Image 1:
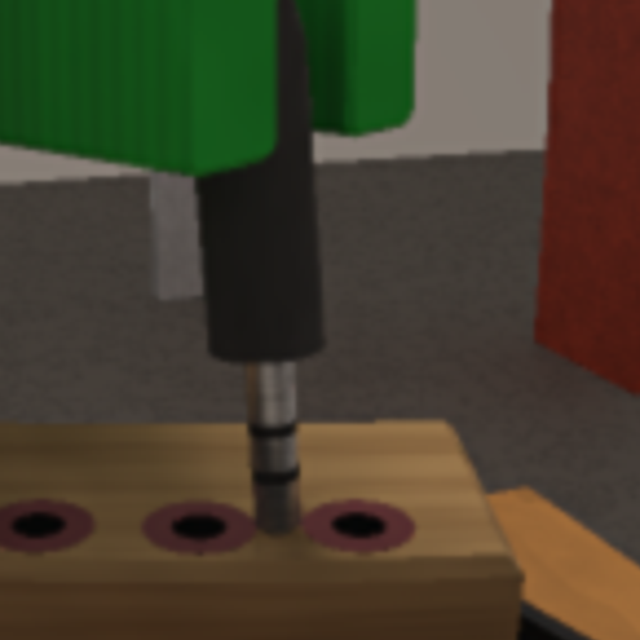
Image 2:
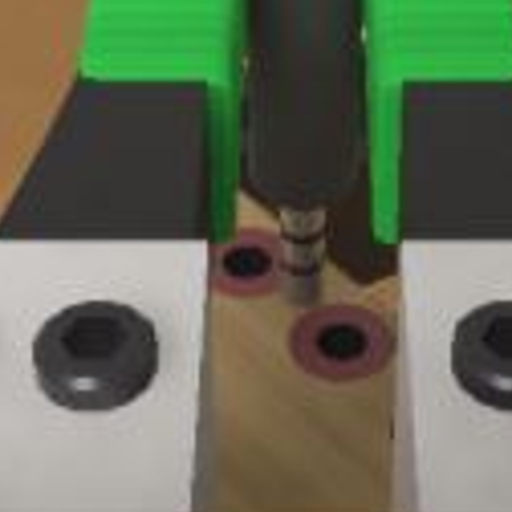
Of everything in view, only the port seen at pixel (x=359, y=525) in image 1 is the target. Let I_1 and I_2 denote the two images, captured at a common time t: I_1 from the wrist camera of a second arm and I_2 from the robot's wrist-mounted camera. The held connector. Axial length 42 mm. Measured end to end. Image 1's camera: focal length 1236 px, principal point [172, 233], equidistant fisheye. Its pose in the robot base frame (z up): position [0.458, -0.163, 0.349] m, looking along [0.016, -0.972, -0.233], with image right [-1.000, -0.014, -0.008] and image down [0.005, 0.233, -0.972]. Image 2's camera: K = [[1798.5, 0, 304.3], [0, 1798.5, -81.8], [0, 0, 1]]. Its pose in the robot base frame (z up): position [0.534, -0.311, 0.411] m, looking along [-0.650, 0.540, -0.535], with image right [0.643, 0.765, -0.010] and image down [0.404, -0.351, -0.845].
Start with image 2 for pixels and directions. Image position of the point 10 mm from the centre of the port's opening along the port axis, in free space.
[245, 168]
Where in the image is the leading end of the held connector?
[301, 294]
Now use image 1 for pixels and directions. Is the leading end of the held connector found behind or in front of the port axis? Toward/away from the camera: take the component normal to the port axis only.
In front
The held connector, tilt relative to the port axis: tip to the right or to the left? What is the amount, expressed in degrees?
Right, 5°
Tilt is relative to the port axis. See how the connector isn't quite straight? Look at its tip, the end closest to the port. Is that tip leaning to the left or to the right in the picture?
Right
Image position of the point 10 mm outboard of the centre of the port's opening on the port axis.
[366, 401]
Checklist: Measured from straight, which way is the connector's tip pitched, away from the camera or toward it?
The tip is pitched 3° toward the camera.
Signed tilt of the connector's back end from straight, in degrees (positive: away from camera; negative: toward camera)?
+3°
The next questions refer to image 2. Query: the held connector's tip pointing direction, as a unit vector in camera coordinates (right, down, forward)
[-0.01, 0.80, 0.61]
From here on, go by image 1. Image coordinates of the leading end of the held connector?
[278, 528]
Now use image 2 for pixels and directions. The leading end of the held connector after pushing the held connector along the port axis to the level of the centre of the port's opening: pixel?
[301, 297]
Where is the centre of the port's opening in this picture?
[247, 262]
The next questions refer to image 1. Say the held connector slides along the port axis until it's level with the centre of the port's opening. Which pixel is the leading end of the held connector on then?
[278, 531]
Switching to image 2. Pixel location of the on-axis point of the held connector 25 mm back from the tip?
[303, 63]
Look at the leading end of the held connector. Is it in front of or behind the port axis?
In front
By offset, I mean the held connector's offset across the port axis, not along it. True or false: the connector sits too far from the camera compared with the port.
False
